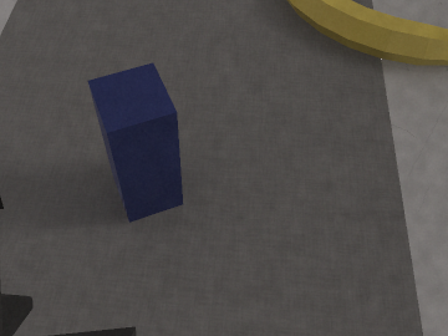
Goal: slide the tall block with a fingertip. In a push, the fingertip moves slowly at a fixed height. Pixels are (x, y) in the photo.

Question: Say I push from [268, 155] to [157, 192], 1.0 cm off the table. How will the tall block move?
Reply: It slides, and turns clockwise by about 40° (seen from above).
